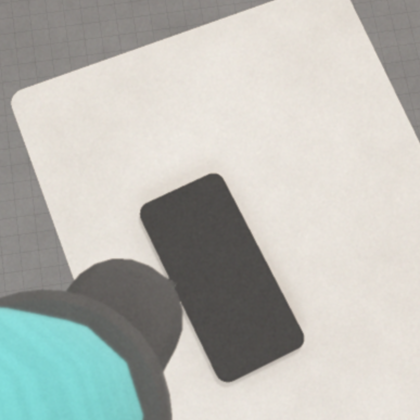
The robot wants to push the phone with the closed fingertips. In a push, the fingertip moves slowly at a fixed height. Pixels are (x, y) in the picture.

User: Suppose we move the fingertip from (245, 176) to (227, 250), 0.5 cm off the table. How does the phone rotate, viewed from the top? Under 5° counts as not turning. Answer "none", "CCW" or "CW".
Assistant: CCW
